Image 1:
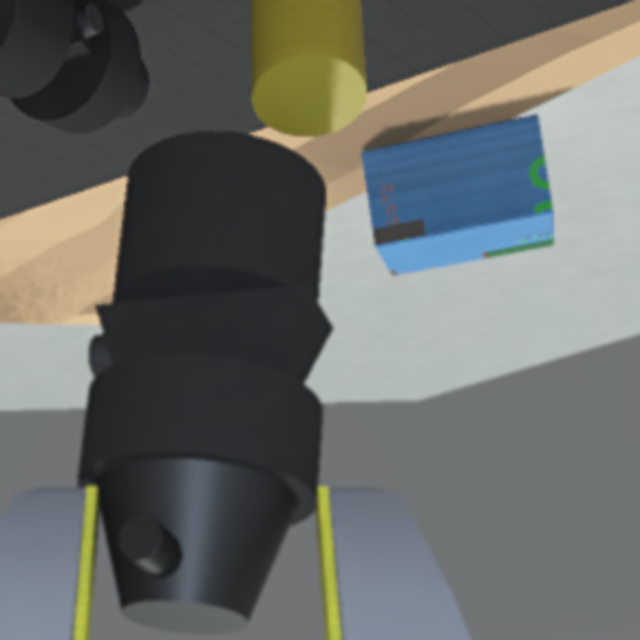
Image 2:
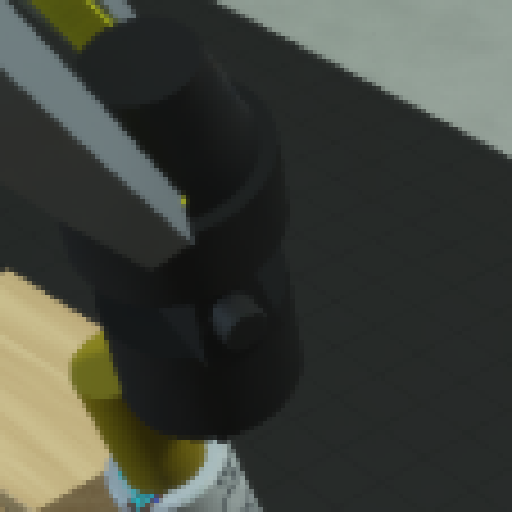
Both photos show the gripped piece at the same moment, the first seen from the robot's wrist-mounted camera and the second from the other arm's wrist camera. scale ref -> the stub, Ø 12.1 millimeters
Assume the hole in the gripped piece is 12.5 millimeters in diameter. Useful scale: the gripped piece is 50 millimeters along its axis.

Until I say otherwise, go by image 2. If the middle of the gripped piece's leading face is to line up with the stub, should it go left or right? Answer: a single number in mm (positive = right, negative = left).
-10.4
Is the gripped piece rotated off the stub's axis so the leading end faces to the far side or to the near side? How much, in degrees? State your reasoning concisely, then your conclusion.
If it were straight, the gripped piece would be seen about 45° from end-on
It's seen about 39° from end-on
Its tail end leans 45 - 39 = 6° to the near side, so its leading end points to the far side
Answer: 6° to the far side
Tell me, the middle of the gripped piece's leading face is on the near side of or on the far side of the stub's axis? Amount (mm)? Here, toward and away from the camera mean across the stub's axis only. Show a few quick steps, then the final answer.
Image 2: leading end at (210, 367), stub at (113, 361)
Image 1: leading end at (226, 187), stub at (309, 97)
Let g be the gap along the axis, d the offset away from image 2's camera, and s the offset to the right in image 2
s ≈ 10.4 mm
In image 2 it looks -6.1 mm out along the axis: 0.72 g + 0.69 d - 0.02 s = -6.1
In image 1 it looks -9.7 mm across the axis (right is positive): 1.0 d + 0.08 s = -9.7
Solving: g = 1.9 mm, d = -10.5 mm
Answer: 10.5 mm to the near side
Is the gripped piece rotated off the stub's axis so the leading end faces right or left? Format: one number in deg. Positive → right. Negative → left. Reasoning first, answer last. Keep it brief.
Leading end at (210, 367)
50 mm back along its center line: (138, 61)
If it were straight, that would be at (66, 55)
The difference has a component of 60.4 px right
At about 9.91 px/mm, that's 60.4 / 9.91 = 6.1 mm
Its tail end leans asin(6.1 / 50) = 7° that way, so its leading end points left
Answer: -7
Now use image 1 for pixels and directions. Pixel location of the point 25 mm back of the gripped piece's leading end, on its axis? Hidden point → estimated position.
(207, 391)
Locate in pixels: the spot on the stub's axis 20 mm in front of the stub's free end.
(315, 251)
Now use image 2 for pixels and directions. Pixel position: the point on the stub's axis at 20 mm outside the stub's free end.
(57, 253)
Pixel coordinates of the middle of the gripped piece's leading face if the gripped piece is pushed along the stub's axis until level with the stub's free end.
(215, 377)
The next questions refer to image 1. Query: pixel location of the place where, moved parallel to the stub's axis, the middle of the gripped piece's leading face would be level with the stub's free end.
(226, 173)
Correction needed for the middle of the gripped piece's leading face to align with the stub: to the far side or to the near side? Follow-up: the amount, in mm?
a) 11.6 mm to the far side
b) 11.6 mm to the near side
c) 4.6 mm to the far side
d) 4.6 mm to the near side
b
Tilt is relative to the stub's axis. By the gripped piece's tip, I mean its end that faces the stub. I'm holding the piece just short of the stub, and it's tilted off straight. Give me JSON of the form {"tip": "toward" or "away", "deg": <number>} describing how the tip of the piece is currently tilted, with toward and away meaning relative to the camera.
{"tip": "toward", "deg": 8}
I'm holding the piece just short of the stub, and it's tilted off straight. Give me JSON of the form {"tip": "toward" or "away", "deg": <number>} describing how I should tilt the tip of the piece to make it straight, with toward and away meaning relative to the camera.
{"tip": "away", "deg": 8}
